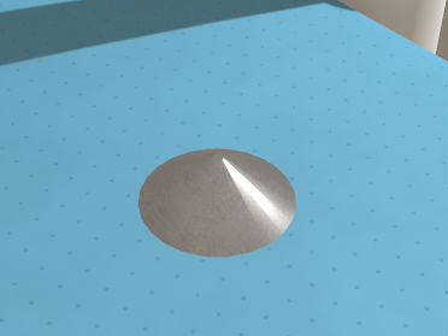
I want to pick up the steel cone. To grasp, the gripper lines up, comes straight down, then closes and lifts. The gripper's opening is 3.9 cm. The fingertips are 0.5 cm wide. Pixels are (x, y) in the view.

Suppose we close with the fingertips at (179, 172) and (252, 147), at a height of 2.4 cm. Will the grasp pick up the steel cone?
No
